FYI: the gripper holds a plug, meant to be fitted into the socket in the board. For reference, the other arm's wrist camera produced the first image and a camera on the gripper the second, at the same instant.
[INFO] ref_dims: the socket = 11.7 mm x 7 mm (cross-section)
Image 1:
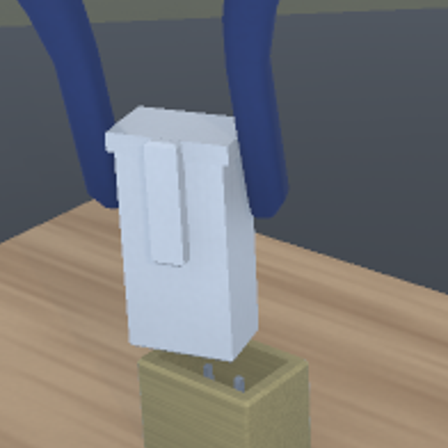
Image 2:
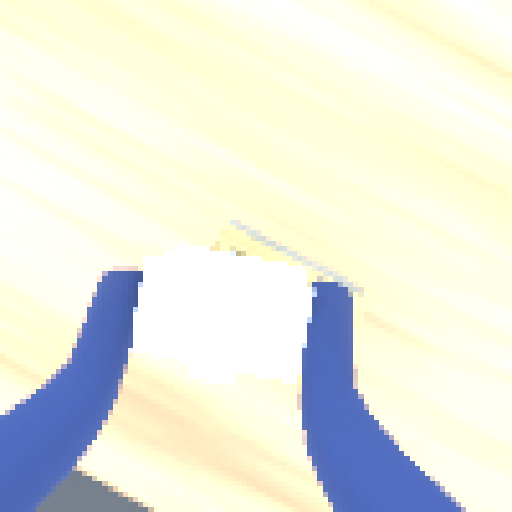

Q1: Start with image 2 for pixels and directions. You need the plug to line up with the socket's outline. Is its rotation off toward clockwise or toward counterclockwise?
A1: It's off toward counterclockwise.
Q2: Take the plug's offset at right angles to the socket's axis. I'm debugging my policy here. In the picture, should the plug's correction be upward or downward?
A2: Downward
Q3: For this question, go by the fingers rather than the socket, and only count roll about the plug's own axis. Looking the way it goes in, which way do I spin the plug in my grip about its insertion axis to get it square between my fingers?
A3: Counterclockwise
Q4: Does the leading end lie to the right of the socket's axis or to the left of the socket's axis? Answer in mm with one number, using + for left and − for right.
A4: 3
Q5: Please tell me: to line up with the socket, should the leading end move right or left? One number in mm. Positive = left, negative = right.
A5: -3
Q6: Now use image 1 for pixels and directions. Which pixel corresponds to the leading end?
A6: [195, 338]
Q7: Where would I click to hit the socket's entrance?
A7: [222, 358]
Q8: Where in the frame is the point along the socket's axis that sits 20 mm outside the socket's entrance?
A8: [212, 177]
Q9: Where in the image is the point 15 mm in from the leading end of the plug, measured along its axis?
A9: [186, 205]
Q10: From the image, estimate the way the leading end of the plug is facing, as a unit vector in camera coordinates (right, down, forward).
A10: [0.02, 0.94, 0.33]
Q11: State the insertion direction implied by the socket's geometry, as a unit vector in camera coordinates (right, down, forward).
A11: [0.02, 0.94, 0.33]
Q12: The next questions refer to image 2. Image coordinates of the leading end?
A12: [235, 291]
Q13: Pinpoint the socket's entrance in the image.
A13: [271, 310]
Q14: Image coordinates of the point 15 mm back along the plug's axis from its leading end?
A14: [227, 309]
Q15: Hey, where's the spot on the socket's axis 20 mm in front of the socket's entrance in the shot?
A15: [265, 337]
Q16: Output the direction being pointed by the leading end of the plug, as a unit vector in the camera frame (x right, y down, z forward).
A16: [0.01, 0.16, 0.99]
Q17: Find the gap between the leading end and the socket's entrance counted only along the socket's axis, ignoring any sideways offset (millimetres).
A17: 1 mm
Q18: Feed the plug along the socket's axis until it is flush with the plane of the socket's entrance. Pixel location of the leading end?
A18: [235, 290]
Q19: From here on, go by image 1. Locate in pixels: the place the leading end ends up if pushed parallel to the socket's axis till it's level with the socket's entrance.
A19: [195, 347]
